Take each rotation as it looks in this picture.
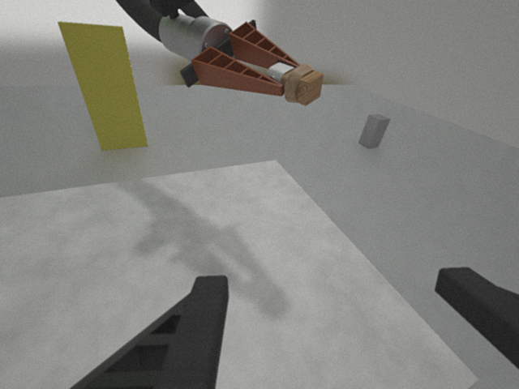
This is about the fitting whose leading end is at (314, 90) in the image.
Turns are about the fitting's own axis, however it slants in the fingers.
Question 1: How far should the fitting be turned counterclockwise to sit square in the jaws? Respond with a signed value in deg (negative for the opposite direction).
11
